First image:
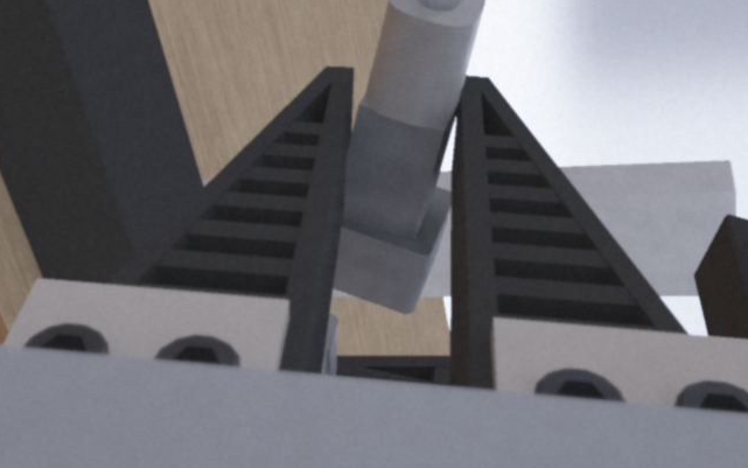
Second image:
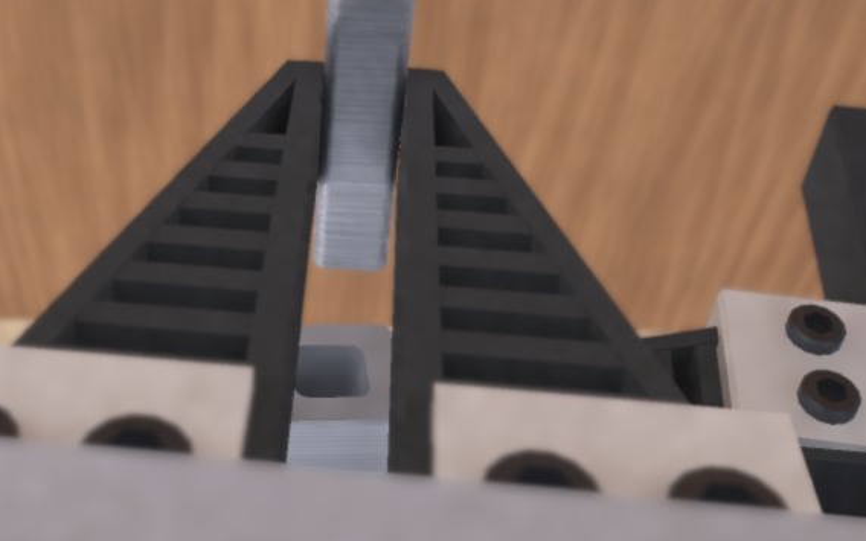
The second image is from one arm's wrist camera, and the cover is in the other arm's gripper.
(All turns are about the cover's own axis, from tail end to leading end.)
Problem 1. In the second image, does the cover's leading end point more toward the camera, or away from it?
Toward
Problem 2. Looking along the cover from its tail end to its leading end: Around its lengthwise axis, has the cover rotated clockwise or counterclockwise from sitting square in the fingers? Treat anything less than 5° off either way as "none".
Clockwise
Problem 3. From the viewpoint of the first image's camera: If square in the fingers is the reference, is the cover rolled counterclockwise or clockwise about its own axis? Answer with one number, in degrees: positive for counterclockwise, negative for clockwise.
-12
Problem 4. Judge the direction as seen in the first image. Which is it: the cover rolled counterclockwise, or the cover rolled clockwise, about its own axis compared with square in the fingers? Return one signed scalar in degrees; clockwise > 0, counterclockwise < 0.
+12
